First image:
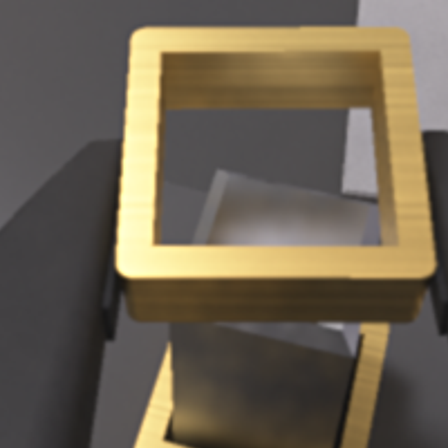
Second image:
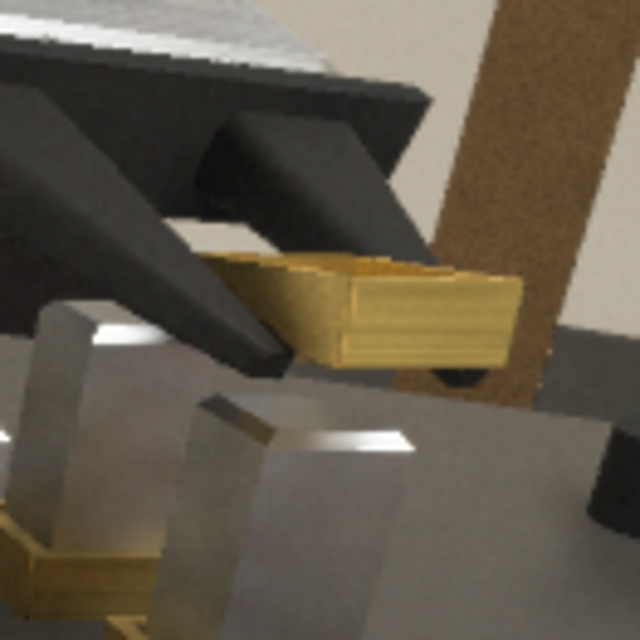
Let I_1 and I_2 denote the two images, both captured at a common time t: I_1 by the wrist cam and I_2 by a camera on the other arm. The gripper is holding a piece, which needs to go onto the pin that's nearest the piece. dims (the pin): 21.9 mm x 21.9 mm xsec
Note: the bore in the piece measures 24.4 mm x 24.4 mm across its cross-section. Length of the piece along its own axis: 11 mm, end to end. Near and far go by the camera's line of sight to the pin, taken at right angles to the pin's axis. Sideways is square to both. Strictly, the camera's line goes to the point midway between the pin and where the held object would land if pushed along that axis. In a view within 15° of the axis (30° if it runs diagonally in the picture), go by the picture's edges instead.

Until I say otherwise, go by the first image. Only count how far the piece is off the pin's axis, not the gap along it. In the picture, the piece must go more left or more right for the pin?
More right
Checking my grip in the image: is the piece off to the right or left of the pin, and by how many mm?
Left, 2.1 mm
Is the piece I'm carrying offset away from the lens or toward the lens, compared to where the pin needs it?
It's offset away from the lens.
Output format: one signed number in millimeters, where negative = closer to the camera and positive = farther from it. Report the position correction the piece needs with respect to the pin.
-0.9
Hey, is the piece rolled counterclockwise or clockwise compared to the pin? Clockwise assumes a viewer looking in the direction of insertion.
counterclockwise
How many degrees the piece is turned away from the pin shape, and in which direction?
15° counterclockwise
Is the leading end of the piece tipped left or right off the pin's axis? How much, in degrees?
right, 1°
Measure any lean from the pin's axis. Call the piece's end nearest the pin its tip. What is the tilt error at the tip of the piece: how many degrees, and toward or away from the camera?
6° away from the camera
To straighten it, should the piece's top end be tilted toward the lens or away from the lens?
Away from the lens, 6 degrees.
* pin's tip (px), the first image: (282, 248)
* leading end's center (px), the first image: (269, 197)
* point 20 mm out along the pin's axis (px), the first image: (294, 142)
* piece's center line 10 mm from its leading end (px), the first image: (272, 149)
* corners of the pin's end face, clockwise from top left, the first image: (228, 174), (369, 206), (341, 330), (189, 292)
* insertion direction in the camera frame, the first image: [0.00, 0.63, 0.78]
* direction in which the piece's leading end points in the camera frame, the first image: [0.03, 0.55, 0.84]
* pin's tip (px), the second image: (305, 412)
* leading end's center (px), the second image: (338, 350)
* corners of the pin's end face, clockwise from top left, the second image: (218, 393), (332, 397), (397, 432), (277, 429)
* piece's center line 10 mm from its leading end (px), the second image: (353, 275)
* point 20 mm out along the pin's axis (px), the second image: (342, 266)
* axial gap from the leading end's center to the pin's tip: 0.88 cm
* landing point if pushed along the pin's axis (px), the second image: (321, 414)
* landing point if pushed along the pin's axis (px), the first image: (265, 240)
